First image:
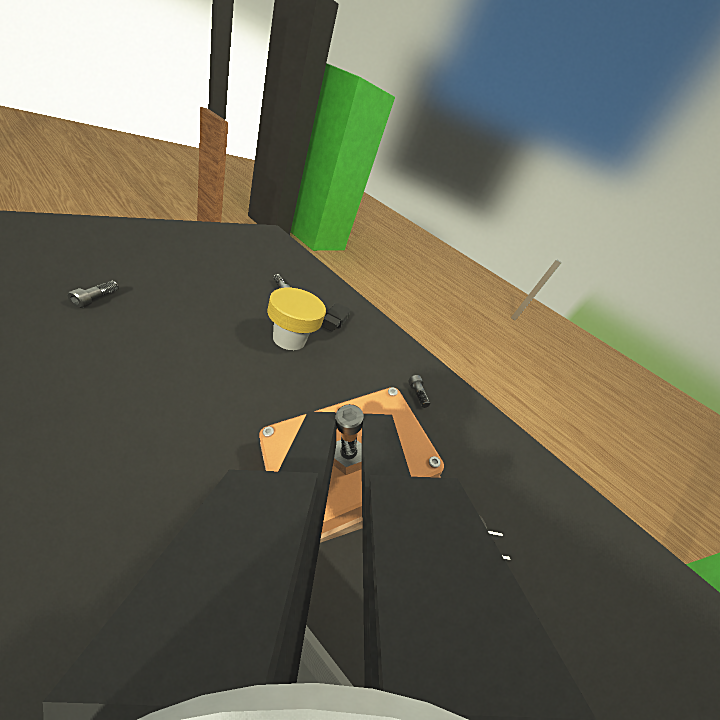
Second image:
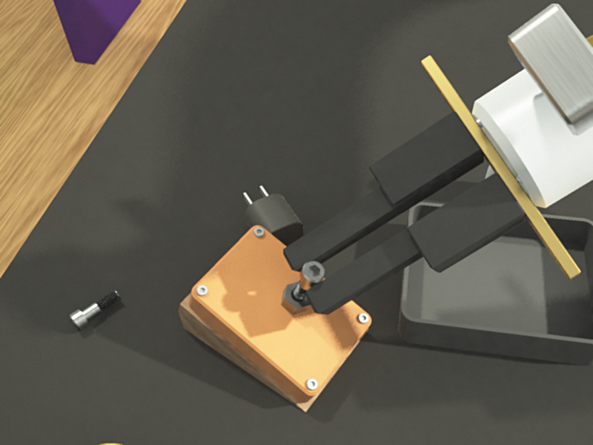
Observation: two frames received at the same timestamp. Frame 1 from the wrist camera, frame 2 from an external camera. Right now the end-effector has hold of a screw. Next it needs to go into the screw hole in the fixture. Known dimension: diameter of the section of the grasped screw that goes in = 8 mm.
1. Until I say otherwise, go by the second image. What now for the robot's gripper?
It's lined up and straight, so guide it straight in.
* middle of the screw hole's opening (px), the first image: [348, 451]
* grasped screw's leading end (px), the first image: [348, 448]
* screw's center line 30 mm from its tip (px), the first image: [349, 416]
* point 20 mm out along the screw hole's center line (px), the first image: [349, 431]
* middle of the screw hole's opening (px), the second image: [298, 294]
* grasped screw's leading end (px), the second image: [299, 292]
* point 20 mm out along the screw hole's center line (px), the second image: [307, 281]
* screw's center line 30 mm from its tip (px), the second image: [313, 272]
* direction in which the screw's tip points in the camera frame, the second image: [-0.23, 0.45, 0.86]
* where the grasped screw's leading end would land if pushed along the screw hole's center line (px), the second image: [298, 294]
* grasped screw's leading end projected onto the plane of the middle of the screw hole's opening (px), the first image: [348, 451]
